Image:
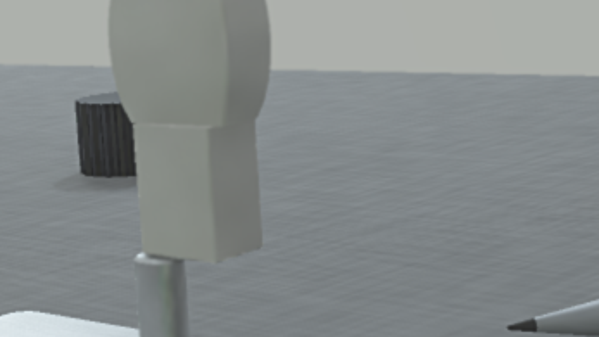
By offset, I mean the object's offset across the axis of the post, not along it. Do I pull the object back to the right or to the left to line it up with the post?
left
